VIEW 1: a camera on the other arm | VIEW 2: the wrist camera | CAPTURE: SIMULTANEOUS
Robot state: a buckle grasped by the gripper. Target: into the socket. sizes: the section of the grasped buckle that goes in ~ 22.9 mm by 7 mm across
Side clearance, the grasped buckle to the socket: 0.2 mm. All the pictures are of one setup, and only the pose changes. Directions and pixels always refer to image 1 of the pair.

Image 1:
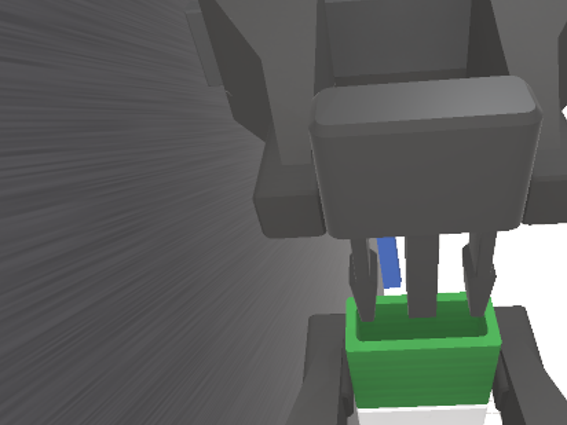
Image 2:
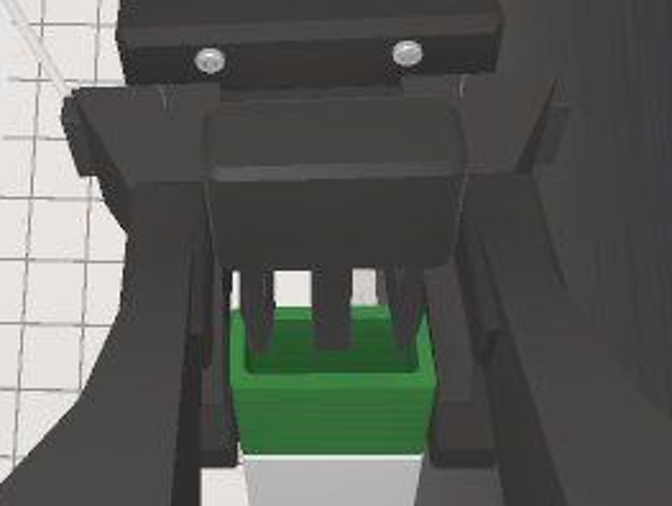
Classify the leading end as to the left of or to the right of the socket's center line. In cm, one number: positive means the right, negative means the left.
0.00
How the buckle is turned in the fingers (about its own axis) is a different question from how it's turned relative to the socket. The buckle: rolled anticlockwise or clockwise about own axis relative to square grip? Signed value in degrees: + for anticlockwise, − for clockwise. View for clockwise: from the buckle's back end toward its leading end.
0
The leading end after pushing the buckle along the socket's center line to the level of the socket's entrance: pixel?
(420, 320)
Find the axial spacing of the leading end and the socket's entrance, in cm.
0.59

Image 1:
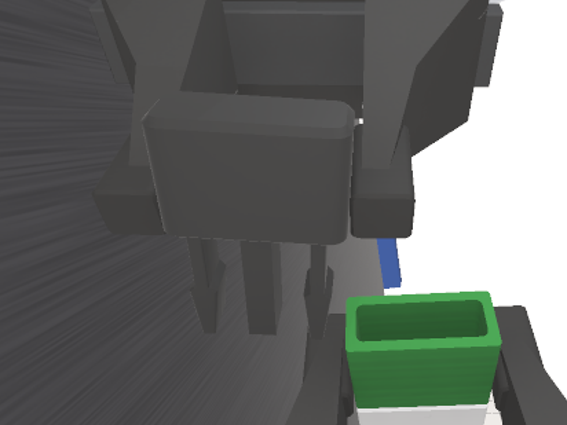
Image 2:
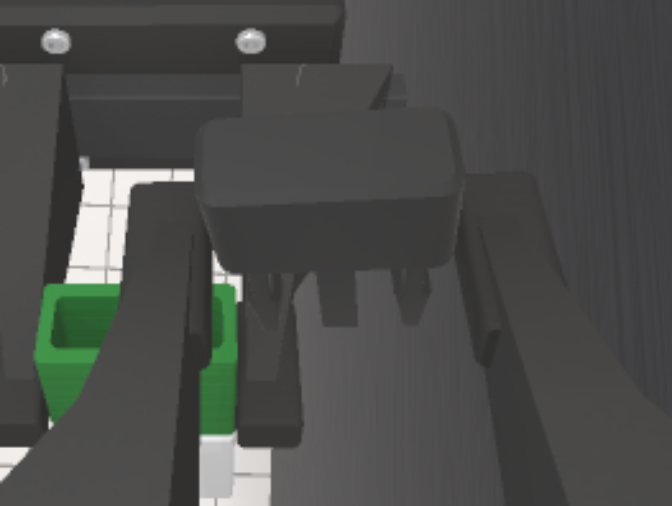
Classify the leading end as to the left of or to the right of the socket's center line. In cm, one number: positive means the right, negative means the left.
-2.70
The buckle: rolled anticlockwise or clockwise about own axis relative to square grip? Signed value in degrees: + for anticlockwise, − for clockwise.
0
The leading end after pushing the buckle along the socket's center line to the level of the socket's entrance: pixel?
(270, 331)
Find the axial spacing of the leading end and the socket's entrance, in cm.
0.39

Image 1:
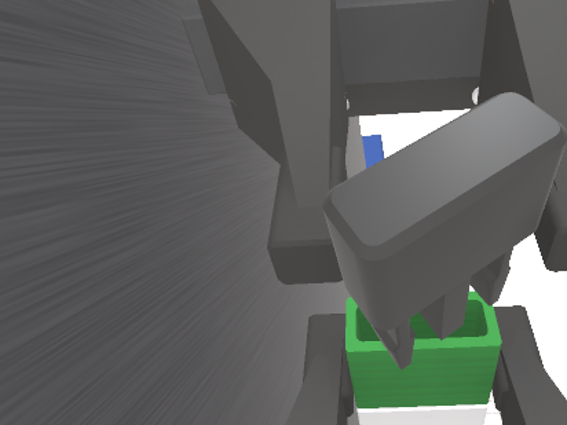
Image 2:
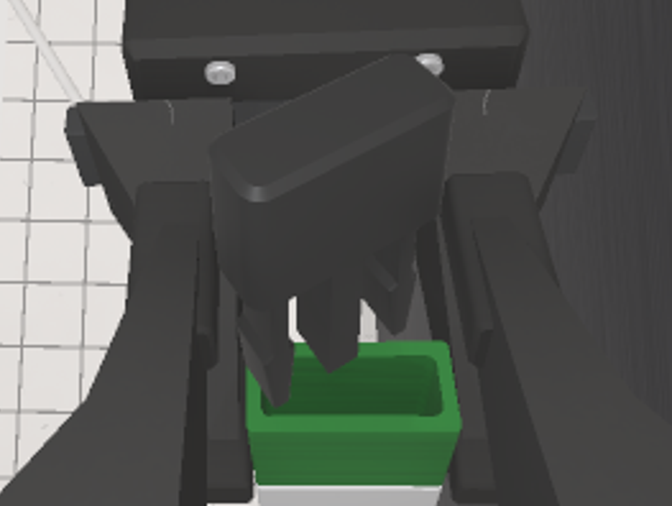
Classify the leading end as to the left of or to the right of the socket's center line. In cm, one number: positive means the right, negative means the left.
0.32
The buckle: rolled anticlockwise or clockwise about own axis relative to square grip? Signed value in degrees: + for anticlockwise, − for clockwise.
32
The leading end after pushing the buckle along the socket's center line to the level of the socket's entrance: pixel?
(437, 334)
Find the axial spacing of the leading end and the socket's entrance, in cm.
0.56

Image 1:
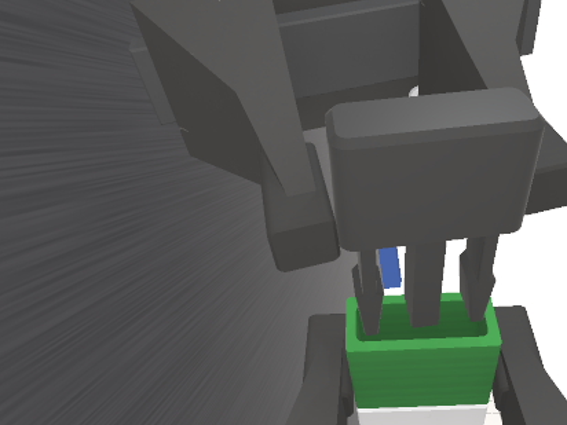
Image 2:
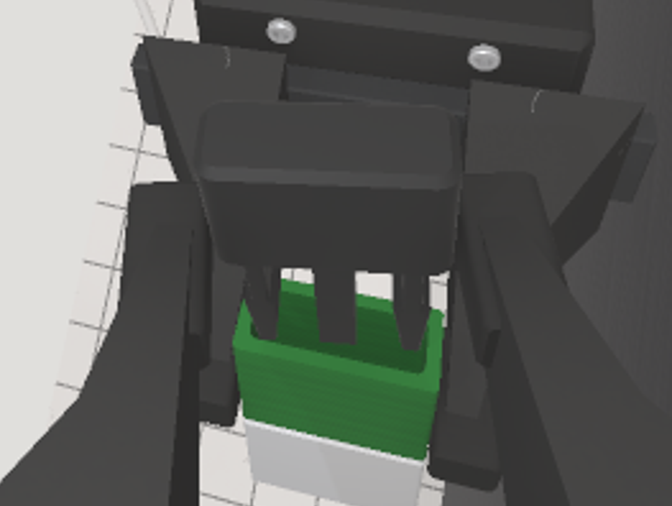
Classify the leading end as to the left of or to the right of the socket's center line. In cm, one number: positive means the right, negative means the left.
0.00
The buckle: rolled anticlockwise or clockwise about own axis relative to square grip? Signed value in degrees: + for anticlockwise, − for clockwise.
-6
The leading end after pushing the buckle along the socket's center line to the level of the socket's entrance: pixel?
(420, 320)
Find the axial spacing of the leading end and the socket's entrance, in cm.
0.29

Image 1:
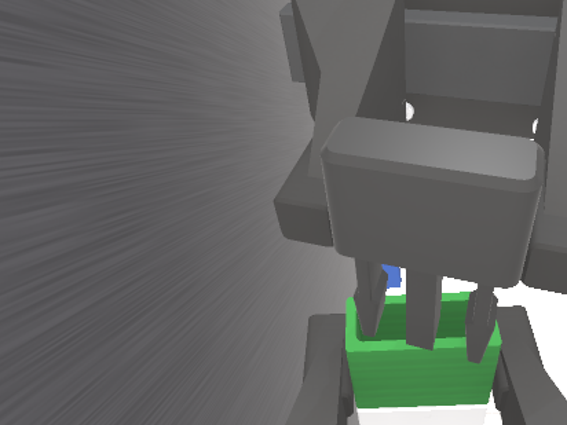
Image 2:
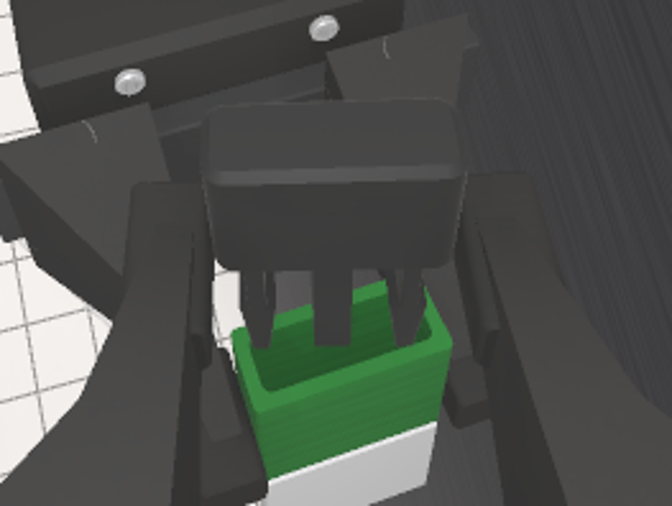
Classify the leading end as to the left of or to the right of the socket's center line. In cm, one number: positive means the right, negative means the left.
0.06
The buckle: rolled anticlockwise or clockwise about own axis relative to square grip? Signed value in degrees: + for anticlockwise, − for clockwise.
0
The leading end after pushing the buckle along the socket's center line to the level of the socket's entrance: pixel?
(423, 332)
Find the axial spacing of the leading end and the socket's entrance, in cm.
0.03
